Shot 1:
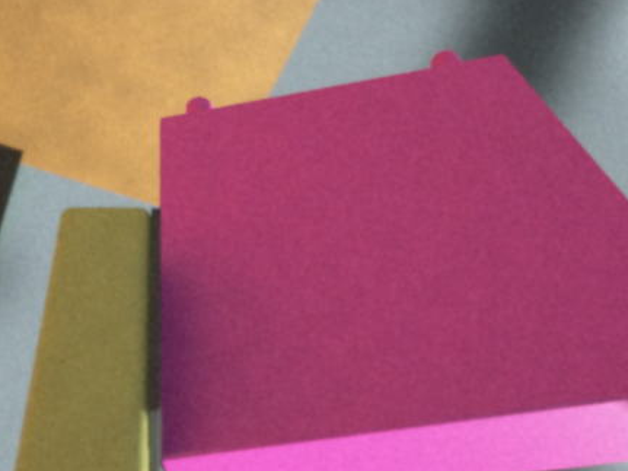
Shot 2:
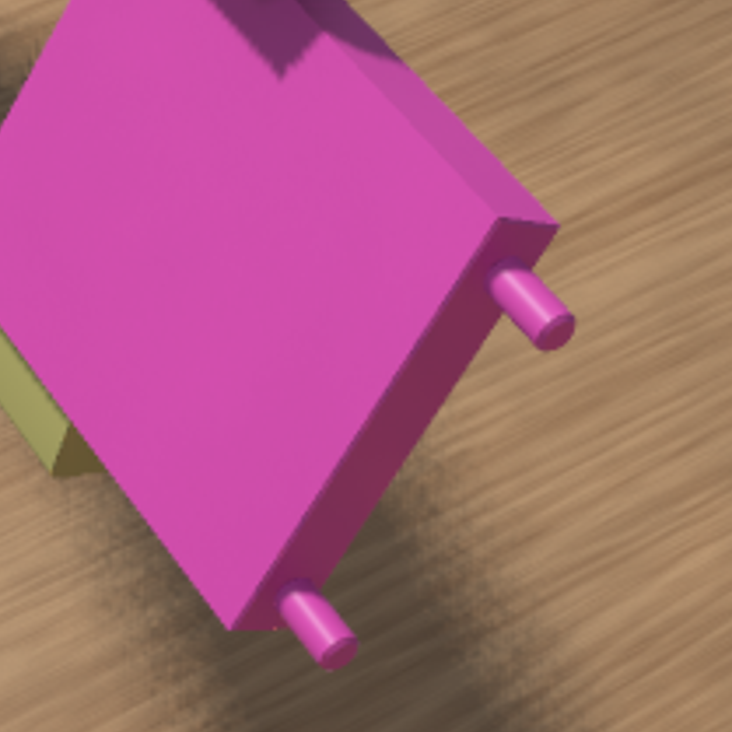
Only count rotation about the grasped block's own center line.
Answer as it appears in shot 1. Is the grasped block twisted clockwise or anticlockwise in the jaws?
Anticlockwise
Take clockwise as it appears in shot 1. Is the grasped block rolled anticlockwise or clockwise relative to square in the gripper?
Anticlockwise
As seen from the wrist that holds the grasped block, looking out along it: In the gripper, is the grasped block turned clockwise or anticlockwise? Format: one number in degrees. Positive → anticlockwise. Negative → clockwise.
+11.8
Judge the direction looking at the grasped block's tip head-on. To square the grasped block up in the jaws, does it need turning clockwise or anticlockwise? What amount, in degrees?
11.8° anticlockwise
